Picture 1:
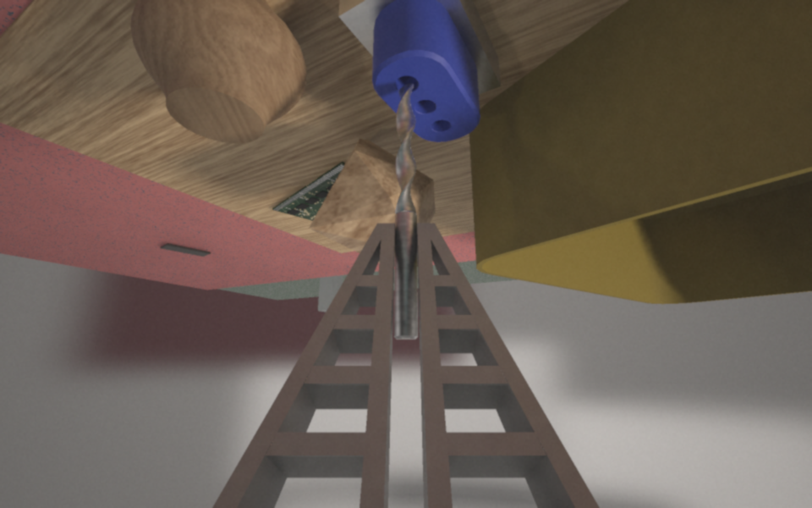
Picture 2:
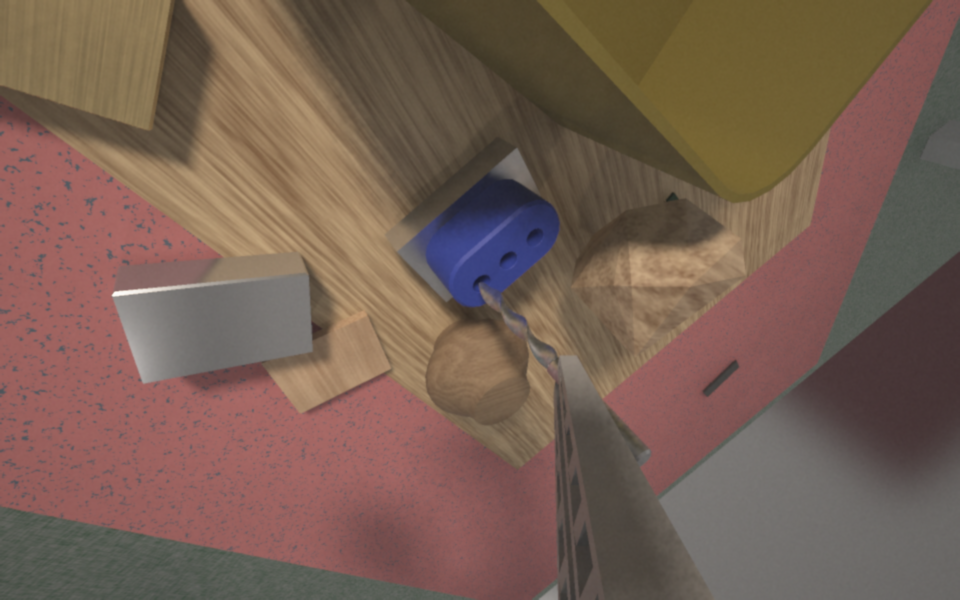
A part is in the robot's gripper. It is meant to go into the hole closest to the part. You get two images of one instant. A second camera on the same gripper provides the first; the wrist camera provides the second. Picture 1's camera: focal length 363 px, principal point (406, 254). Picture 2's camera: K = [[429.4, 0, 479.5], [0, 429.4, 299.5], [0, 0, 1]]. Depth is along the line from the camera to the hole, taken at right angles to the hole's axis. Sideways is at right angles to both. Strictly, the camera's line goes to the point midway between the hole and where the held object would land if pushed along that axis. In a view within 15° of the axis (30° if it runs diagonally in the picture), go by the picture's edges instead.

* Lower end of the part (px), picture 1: (405, 88)
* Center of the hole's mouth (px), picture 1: (406, 84)
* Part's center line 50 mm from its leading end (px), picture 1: (405, 258)
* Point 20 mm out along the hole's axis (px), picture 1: (406, 146)
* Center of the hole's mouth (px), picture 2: (482, 283)
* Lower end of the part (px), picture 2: (484, 286)
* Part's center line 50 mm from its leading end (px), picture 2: (583, 396)
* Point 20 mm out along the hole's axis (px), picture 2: (514, 319)
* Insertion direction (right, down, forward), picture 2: [-0.48, -0.55, 0.69]
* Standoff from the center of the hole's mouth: 1.4 mm
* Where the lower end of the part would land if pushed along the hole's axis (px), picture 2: (481, 284)
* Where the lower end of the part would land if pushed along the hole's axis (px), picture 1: (405, 84)
